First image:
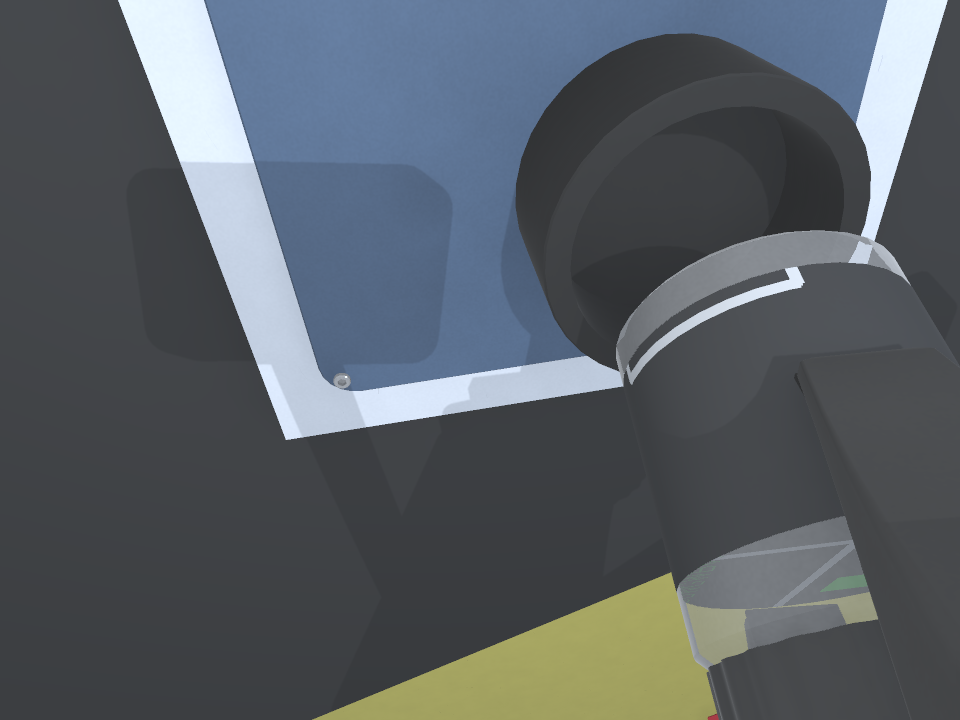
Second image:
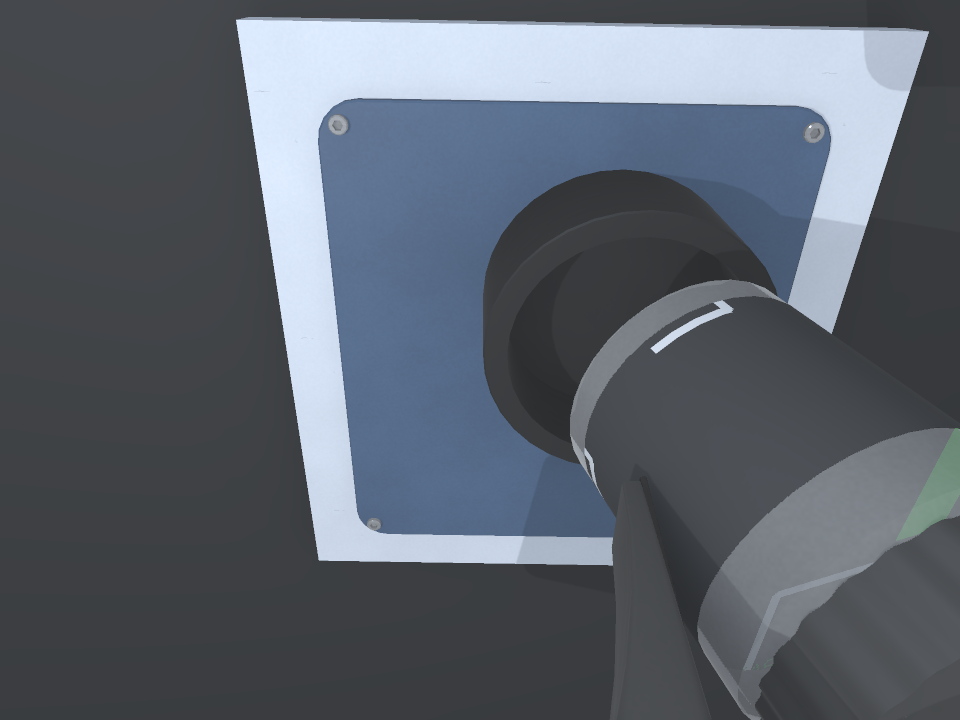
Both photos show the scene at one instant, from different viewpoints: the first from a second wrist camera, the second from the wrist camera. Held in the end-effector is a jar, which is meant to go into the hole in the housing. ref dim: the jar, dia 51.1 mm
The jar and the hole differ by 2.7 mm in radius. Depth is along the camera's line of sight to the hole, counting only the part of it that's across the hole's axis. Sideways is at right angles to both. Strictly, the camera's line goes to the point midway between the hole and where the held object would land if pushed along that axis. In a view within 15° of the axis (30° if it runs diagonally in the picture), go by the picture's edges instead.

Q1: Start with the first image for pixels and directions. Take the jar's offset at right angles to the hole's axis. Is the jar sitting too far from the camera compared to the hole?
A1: Yes

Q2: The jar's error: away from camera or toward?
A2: Away from the camera.

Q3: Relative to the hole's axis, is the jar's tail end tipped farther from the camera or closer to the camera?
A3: Farther

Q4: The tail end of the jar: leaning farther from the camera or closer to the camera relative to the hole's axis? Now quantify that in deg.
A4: Farther, 13°

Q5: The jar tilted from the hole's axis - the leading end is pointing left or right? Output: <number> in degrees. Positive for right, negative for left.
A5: 14
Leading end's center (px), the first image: (747, 320)
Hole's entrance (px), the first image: (706, 248)
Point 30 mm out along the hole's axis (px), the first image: (778, 332)
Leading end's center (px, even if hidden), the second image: (680, 387)
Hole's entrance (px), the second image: (630, 354)
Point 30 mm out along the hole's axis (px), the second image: (660, 434)
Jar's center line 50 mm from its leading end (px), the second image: (865, 581)
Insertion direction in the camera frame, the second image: [0.01, -0.51, 0.86]
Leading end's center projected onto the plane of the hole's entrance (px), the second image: (661, 347)
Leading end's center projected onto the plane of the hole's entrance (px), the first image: (711, 276)

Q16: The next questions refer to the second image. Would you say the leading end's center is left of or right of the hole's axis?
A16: Right
